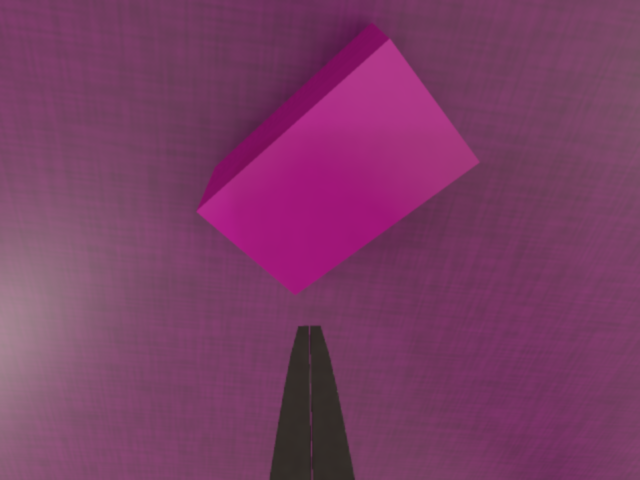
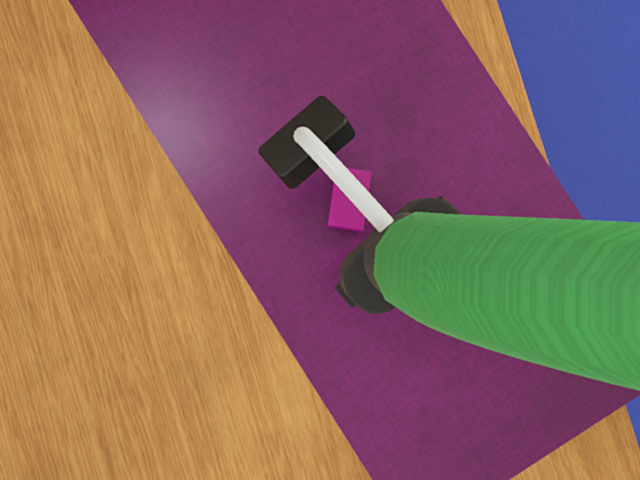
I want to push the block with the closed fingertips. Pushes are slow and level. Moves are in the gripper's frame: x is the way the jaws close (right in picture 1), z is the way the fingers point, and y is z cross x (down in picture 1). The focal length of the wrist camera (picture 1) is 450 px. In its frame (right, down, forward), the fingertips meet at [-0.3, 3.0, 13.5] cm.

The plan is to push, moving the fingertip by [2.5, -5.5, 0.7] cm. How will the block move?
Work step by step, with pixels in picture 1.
The push goes from [309, 340] to [411, 166].
In picture 1, it goes mostly up.
The center of mass is at [331, 164]. Projected to the push's height, it's at [333, 175].
The push's line passes right of the center of mass.
Pushing up, right of the center of mass, turns it counterclockwise.
Answer: It slides, and turns counterclockwise by about 15° (seen from above).
